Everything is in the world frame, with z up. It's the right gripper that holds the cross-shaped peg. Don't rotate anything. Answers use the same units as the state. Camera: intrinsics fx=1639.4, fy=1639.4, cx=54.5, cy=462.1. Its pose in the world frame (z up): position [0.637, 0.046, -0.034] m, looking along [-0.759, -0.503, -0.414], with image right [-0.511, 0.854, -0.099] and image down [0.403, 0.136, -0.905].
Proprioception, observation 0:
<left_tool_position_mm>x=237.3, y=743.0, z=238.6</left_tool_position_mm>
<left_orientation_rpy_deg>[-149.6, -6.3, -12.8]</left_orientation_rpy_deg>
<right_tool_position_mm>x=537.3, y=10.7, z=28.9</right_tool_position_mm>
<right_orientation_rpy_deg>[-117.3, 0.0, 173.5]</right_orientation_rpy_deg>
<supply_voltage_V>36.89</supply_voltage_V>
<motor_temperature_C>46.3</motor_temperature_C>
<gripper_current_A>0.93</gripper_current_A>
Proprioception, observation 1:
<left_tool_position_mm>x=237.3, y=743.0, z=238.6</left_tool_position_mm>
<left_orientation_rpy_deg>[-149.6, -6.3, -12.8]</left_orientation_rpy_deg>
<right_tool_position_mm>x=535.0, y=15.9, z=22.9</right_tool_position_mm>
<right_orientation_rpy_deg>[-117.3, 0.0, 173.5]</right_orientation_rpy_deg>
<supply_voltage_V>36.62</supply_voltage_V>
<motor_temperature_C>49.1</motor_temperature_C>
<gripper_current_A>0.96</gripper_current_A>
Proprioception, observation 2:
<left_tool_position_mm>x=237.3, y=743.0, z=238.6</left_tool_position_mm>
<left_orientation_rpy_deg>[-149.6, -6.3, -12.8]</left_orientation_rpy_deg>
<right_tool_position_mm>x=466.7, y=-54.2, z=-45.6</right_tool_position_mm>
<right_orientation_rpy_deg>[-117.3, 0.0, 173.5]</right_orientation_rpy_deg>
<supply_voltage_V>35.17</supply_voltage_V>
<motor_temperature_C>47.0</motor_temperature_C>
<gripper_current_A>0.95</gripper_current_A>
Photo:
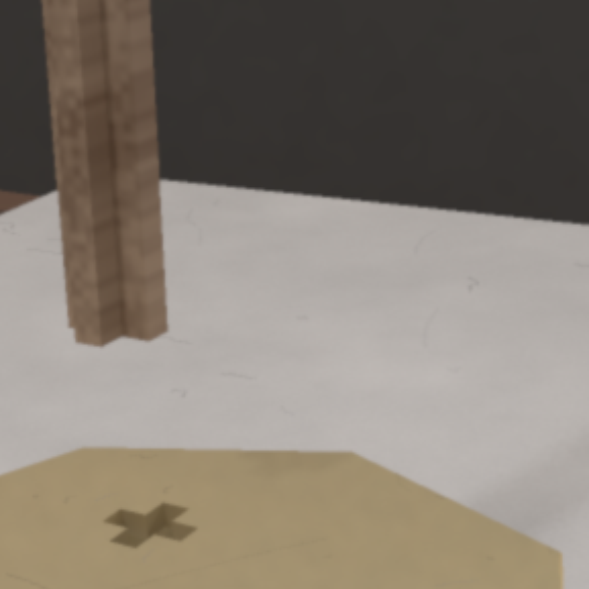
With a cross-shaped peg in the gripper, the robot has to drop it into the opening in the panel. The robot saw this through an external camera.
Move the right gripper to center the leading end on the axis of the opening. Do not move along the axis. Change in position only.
x=-2.2, y=1.0, z=0.0
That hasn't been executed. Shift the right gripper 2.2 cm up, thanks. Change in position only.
x=0.0, y=0.0, z=22.0
